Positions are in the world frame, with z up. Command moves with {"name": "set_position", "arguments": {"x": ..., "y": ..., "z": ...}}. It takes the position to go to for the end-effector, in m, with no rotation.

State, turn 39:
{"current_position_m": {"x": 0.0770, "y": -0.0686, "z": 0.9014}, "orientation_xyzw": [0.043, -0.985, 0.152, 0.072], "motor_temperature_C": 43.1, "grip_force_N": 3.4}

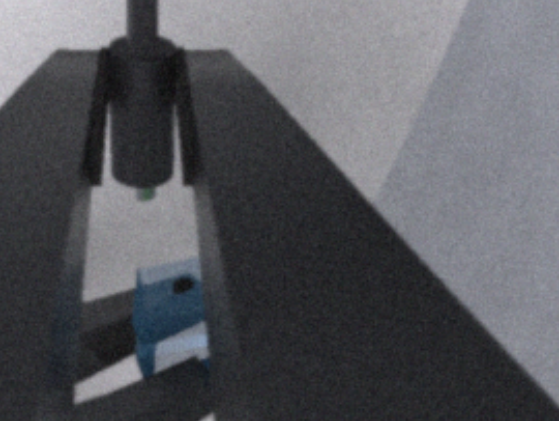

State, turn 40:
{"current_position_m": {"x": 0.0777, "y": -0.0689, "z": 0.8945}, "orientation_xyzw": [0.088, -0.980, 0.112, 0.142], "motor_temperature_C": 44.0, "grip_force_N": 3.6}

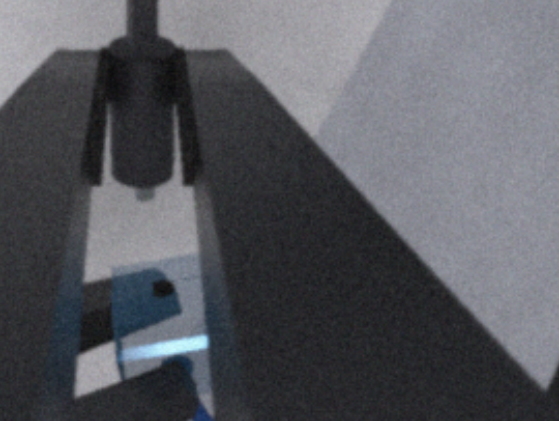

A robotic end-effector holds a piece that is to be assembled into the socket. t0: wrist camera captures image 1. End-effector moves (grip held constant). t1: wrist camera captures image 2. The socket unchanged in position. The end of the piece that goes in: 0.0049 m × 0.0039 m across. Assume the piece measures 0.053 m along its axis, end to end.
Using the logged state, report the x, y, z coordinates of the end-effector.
{"x": 0.0777, "y": -0.0689, "z": 0.8945}
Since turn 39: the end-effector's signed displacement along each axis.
{"x": 0.0007, "y": -0.0003, "z": -0.0069}
